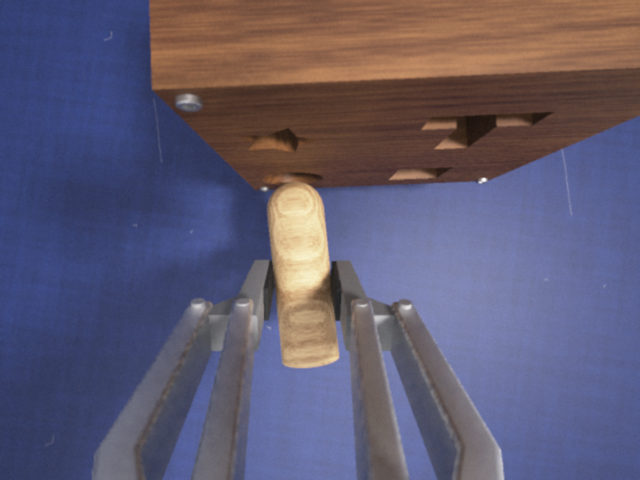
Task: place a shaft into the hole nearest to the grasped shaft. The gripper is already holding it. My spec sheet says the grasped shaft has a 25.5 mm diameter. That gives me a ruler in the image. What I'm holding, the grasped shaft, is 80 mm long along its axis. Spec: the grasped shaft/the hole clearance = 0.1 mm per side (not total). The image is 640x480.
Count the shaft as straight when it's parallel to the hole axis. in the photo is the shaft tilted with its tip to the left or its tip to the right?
left
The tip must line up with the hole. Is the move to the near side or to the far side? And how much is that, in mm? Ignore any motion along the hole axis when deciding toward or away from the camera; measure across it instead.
Unclear from this view: somewhere between 5 mm to the near side and 5 mm to the far side. A closer look or another angle would help.
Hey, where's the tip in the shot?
(292, 182)
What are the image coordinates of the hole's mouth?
(292, 179)
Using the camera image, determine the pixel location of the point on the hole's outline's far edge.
(292, 184)
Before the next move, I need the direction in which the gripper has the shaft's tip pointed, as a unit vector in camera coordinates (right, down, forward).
[-0.10, -0.99, 0.02]
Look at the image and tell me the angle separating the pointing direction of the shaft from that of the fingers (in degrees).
69.2
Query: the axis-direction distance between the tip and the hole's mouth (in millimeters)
2
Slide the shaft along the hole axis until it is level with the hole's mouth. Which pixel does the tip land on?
(292, 179)
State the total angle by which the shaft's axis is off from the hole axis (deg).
3.7
